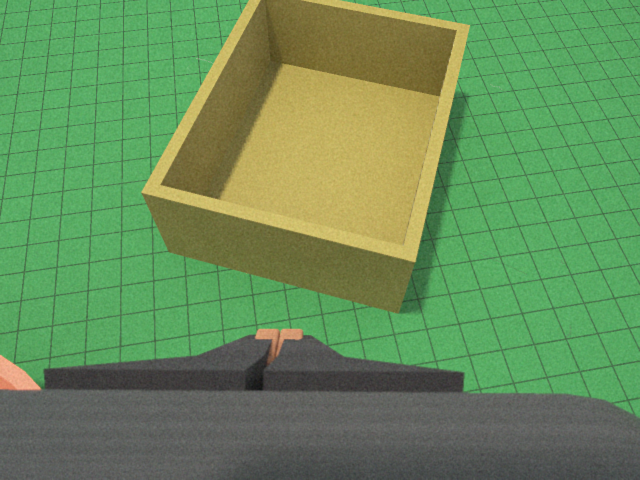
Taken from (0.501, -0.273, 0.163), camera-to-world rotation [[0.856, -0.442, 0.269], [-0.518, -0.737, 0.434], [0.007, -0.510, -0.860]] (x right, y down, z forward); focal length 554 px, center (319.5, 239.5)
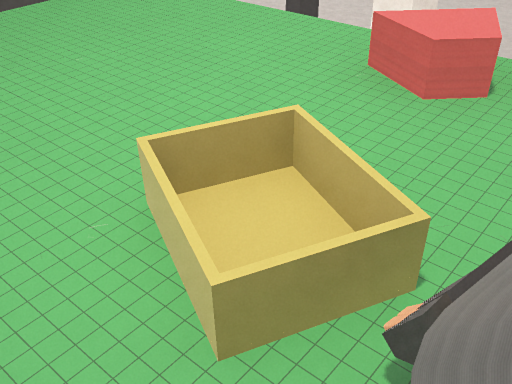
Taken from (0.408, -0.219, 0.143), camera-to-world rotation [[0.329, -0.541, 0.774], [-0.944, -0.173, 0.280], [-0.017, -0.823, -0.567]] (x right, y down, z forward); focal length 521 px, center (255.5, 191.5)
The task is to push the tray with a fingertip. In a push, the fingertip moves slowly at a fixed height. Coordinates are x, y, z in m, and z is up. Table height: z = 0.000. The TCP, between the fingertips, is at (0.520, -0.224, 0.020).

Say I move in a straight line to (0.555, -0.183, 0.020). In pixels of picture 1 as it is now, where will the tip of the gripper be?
(314, 186)

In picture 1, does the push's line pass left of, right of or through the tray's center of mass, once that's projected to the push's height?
Through it

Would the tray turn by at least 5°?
No

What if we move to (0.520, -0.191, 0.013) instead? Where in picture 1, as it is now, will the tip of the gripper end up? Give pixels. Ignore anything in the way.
(228, 265)

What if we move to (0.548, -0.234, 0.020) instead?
(386, 326)
